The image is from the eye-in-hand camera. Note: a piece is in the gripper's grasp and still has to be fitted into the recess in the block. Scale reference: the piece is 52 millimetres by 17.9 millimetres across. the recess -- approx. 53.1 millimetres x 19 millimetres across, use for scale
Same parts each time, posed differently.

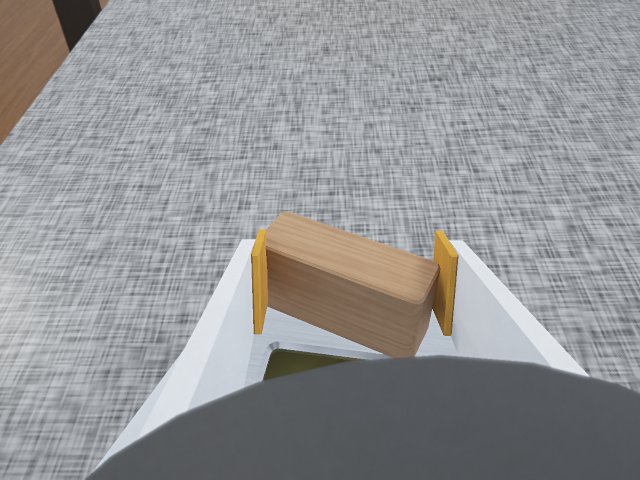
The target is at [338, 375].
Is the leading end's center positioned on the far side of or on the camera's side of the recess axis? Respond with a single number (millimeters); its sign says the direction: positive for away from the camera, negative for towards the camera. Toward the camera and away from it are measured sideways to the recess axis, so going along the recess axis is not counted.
2.0
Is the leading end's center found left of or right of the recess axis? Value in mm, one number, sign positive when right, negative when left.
2.0
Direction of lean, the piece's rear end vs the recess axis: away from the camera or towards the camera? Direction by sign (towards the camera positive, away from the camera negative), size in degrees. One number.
0.2
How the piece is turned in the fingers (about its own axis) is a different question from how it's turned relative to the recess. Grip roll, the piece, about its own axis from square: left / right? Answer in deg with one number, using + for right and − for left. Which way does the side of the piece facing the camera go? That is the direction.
-27.1
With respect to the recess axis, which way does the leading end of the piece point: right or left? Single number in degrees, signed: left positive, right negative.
2.6

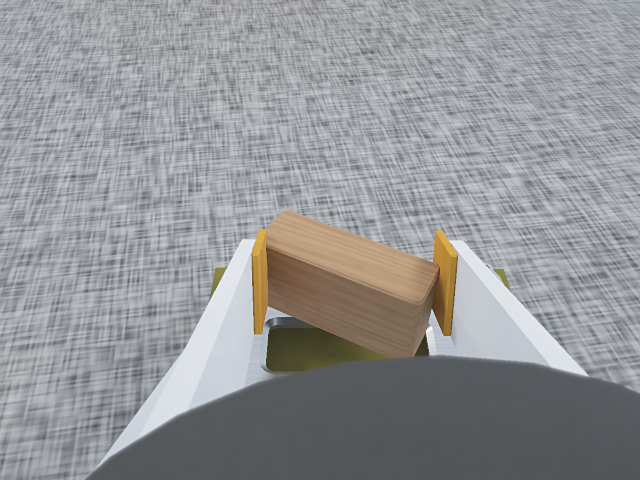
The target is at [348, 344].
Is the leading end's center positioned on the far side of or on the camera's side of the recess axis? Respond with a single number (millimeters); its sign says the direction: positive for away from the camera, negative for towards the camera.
2.9
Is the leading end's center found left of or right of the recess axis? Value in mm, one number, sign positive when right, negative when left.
-2.4
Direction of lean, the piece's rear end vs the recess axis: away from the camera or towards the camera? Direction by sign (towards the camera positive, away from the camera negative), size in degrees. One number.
-0.6
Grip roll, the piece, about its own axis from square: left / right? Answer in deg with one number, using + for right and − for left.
-27.4
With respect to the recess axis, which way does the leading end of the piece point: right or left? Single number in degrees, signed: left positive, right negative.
1.3

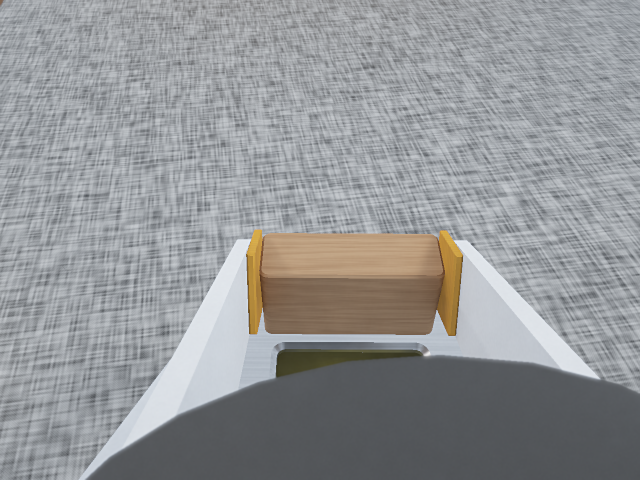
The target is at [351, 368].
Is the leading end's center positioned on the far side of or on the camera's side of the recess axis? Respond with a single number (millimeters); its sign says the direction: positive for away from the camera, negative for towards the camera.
1.2
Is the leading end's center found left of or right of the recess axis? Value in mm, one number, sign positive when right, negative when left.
-2.4
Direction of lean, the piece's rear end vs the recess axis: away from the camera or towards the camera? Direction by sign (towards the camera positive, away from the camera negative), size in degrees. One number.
0.9
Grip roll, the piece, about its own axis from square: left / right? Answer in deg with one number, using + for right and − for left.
0.0
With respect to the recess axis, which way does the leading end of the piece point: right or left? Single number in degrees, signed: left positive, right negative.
0.1

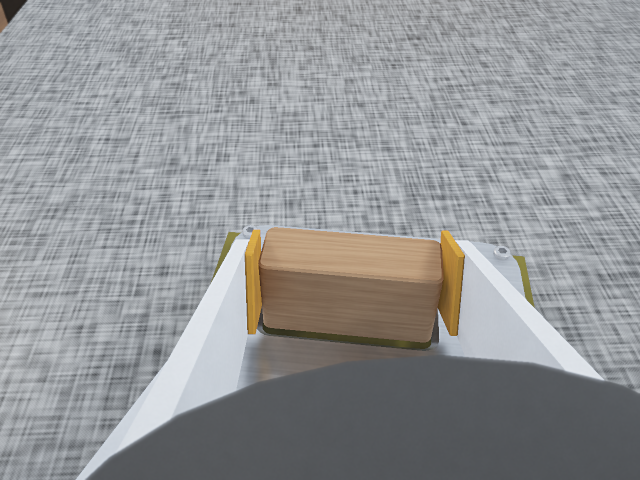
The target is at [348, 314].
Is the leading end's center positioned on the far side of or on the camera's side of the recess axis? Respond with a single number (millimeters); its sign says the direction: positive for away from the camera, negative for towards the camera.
-0.1
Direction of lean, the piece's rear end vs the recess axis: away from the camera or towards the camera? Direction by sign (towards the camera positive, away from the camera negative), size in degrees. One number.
0.0
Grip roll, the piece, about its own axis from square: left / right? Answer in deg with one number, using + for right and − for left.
-6.5
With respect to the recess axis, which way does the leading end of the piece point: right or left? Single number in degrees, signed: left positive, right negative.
0.0

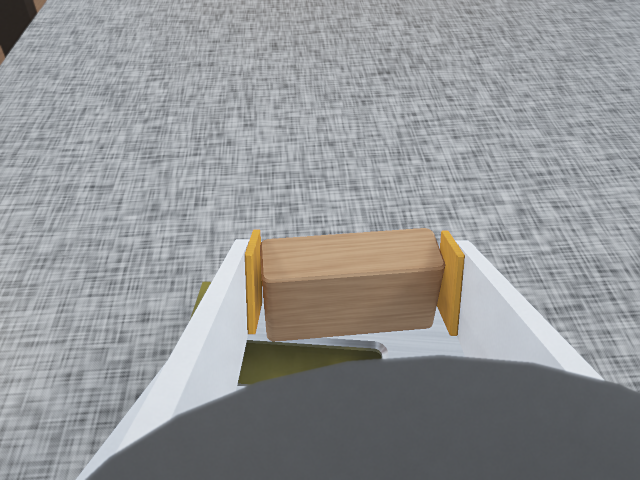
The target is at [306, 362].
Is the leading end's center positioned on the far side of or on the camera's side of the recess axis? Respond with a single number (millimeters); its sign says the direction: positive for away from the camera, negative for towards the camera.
-2.2
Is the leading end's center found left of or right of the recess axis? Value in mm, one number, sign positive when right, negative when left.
13.8
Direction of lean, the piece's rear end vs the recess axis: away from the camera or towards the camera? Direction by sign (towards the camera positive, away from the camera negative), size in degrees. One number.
0.0
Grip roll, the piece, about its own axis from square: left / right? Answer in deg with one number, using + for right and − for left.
6.5
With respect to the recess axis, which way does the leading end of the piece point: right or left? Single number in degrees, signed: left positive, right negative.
1.2

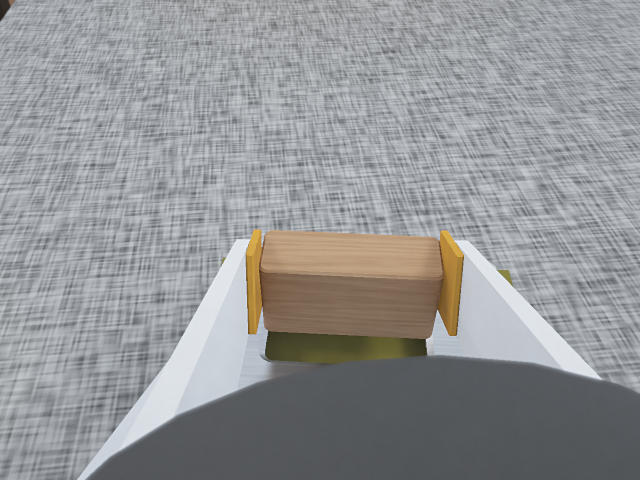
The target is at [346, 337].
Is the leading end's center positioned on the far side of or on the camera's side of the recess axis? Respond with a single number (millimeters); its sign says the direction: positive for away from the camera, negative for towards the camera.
0.0
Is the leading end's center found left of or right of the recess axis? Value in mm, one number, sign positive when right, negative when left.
0.0
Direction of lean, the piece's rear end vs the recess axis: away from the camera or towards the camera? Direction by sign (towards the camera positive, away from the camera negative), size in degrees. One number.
-0.1
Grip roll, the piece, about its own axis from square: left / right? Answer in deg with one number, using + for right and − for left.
-3.2
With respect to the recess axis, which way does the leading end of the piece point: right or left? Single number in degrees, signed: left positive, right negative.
0.0

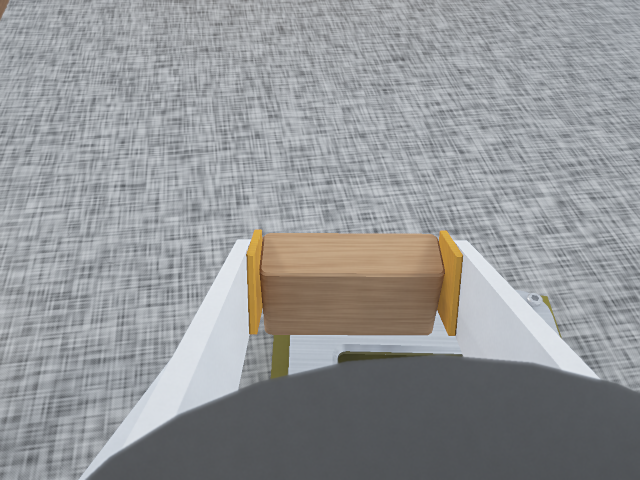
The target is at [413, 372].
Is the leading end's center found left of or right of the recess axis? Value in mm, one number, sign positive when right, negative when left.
-25.0
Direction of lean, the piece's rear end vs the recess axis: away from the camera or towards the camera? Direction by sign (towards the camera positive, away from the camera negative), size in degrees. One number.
-2.2
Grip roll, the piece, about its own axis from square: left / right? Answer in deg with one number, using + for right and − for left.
0.0
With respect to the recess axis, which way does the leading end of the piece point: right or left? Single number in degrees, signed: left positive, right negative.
-2.4

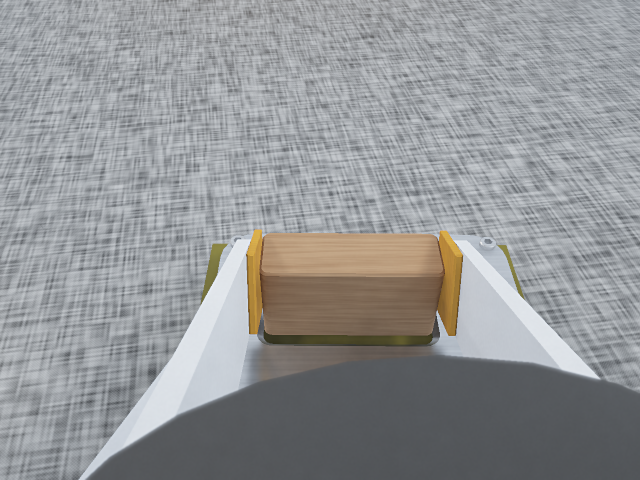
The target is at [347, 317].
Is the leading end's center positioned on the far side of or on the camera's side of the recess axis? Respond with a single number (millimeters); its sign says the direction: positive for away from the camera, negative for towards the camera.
0.0
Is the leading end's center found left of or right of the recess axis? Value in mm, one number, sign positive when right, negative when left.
0.0
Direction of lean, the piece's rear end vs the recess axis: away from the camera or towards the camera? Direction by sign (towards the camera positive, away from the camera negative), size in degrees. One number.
0.0
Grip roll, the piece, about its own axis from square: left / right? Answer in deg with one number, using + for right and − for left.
0.0
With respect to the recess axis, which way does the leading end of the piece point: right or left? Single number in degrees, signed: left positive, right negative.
0.0
